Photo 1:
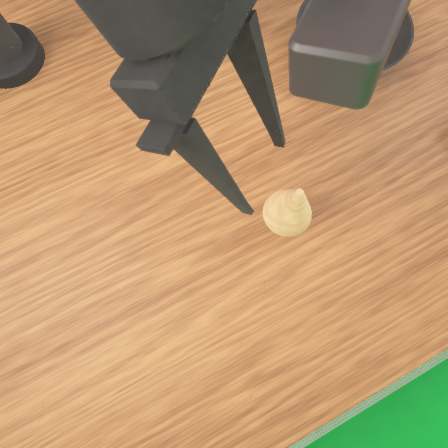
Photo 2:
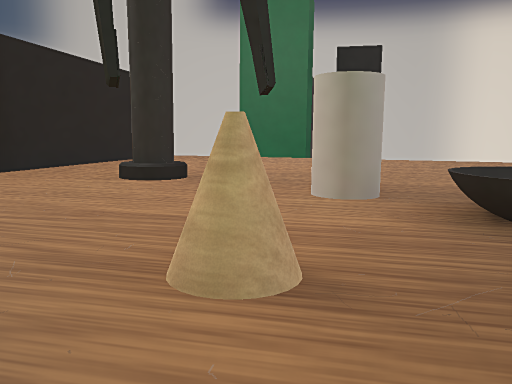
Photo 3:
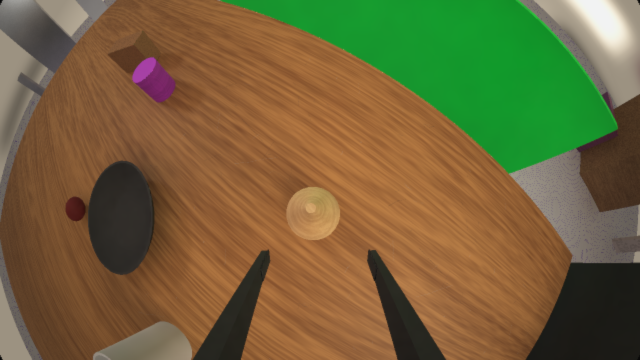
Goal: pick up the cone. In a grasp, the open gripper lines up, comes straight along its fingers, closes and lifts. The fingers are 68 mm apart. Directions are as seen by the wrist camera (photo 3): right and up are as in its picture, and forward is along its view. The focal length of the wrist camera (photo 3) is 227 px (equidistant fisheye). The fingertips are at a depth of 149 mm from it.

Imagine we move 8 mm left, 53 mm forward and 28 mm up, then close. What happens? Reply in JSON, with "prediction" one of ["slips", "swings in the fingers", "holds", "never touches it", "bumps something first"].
{"prediction": "holds"}

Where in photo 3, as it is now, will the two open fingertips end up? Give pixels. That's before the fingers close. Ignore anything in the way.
[273, 206] and [348, 206]
